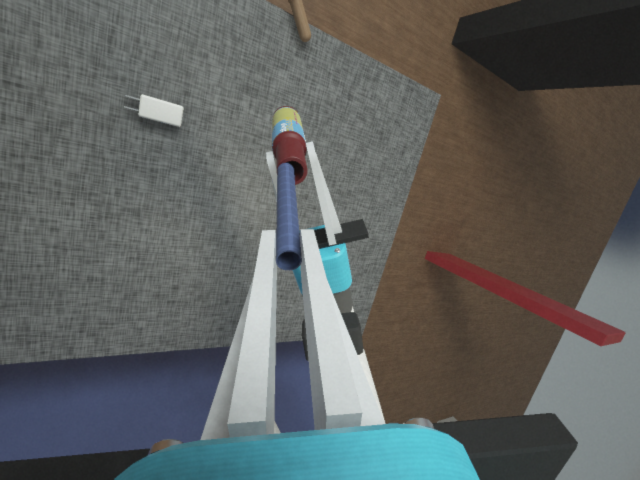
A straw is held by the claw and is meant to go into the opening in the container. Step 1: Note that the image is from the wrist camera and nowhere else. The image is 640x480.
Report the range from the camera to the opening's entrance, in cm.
19.3 cm
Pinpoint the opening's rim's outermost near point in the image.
(291, 160)
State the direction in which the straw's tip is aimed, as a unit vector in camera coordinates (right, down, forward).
[-0.10, -0.56, 0.82]
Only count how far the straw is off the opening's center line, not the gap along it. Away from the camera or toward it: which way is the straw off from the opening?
toward
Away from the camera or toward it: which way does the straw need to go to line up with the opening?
away
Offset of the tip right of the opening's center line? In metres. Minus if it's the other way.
-0.004
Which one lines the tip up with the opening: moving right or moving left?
Right
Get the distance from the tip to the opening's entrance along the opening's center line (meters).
0.001
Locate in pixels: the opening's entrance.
(292, 171)
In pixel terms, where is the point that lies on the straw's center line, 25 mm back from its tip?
(286, 189)
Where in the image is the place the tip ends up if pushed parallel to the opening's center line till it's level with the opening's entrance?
(285, 170)
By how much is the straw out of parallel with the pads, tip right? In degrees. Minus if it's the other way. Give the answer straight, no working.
0
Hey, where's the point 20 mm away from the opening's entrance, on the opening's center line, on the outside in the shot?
(294, 187)
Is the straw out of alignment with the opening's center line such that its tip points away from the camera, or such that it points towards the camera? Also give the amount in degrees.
3° away
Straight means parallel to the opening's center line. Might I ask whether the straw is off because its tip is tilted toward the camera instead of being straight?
No
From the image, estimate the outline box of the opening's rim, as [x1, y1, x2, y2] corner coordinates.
[280, 160, 303, 182]
